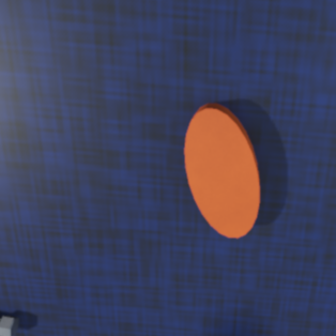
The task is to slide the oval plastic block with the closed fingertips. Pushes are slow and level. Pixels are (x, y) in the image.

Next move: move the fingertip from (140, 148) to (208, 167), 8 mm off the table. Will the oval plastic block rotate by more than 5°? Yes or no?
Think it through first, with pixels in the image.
In the image, it goes mostly right.
The center of mass is at (223, 173).
The push's line passes through the center of mass.
Pushing right, through the center of mass, slides it with almost no turn.
Answer: No
